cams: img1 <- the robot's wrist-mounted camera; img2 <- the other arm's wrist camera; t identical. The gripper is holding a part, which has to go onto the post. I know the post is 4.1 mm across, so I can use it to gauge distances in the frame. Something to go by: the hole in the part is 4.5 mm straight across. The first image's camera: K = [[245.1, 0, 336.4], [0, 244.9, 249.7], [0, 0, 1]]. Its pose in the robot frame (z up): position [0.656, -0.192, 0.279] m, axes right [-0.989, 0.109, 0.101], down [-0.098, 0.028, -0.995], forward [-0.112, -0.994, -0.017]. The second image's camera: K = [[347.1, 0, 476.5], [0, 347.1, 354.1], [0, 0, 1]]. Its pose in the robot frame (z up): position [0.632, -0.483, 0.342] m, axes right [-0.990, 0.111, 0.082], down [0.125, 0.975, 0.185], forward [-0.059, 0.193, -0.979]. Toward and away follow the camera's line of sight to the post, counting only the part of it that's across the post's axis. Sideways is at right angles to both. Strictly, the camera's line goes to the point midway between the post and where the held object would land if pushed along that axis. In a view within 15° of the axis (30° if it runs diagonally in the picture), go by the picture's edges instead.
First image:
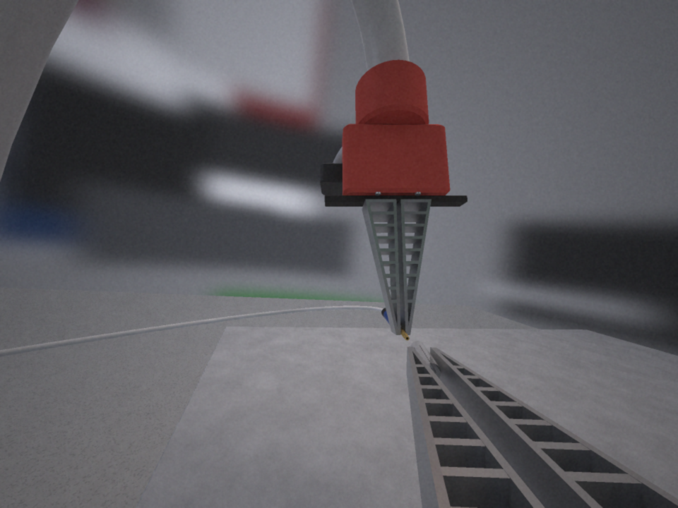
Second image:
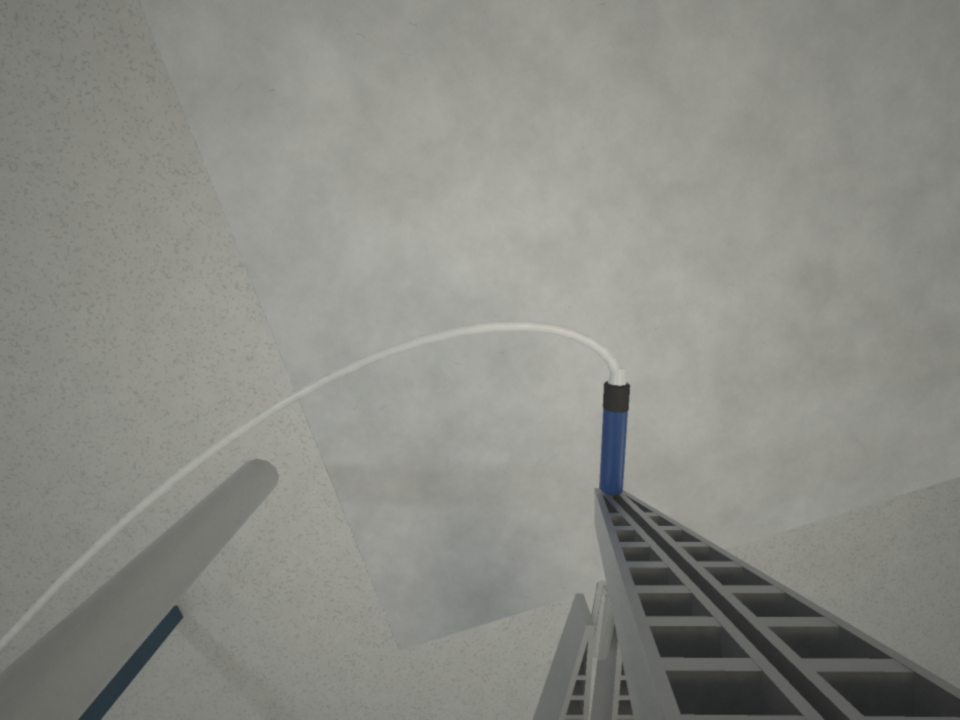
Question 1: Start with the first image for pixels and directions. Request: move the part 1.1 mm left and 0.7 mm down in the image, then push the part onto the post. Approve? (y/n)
No. Swing the part's tail end 6 degrees right, pivoting on its leading end. Then make that move, and guide it straight on.
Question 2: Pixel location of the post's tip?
(407, 338)
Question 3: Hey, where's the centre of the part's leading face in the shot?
(417, 348)
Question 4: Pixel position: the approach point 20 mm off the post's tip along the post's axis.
(416, 349)
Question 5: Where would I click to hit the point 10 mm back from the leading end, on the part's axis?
(421, 354)
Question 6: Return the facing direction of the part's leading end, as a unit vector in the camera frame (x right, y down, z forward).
[0.10, -0.01, 1.00]
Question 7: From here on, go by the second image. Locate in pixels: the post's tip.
(607, 549)
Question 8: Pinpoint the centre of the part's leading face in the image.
(608, 588)
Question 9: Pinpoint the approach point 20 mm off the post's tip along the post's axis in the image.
(605, 589)
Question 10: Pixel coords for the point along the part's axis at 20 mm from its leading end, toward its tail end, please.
(601, 626)
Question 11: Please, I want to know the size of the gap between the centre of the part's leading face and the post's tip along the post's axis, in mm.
19.2
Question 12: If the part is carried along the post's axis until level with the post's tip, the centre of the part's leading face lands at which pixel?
(610, 550)
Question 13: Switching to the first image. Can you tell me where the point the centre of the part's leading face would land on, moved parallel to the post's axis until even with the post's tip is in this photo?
(408, 337)
